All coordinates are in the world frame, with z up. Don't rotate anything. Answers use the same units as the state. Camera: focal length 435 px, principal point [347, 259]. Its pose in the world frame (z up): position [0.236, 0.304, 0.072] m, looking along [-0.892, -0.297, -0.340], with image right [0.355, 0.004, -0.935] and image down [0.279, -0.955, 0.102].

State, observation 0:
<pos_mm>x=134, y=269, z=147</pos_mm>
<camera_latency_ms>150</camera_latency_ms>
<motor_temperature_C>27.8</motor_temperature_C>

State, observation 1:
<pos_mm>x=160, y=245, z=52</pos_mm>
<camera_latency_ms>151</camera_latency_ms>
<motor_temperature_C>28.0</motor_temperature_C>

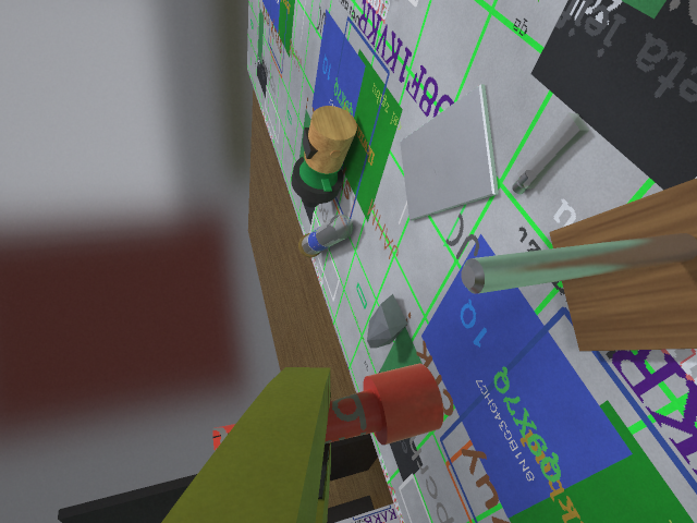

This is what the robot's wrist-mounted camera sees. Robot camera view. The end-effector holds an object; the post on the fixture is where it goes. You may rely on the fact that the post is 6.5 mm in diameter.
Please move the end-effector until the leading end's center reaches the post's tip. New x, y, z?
x=168, y=275, z=51

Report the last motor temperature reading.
28.0 C

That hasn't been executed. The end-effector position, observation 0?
x=134, y=269, z=147
